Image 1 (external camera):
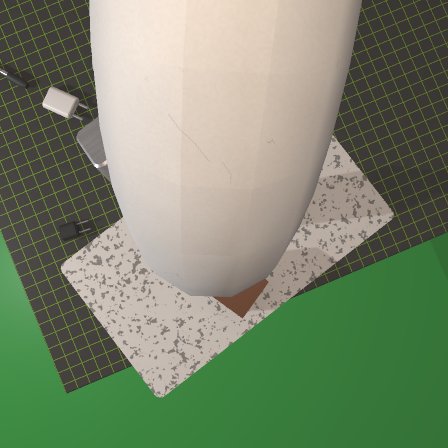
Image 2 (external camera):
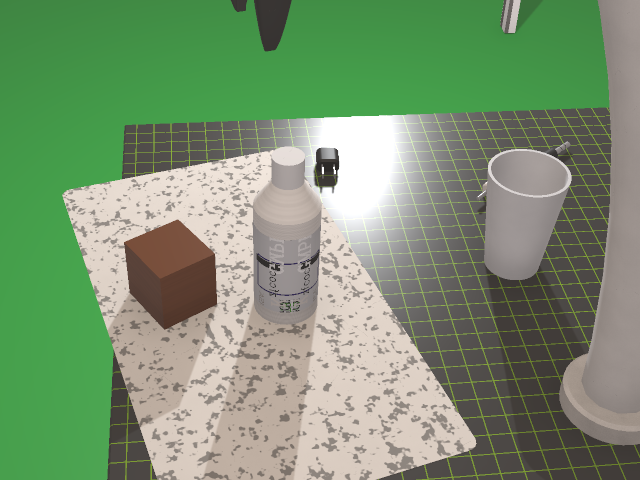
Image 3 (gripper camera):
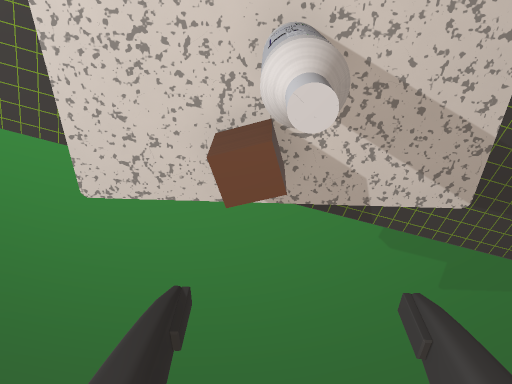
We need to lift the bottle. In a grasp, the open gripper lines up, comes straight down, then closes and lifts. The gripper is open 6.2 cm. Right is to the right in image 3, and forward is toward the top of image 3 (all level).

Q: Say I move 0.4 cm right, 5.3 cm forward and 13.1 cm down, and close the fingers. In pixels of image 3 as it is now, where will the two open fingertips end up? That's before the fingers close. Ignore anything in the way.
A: (235, 43) and (349, 45)

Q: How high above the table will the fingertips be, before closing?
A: 14.6 cm

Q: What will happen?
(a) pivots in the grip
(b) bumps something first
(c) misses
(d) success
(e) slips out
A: c

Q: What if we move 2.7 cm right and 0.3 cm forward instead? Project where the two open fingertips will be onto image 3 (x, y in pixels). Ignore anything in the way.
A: (282, 288) and (496, 295)

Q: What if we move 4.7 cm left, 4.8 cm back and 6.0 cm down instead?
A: (131, 272) and (250, 276)
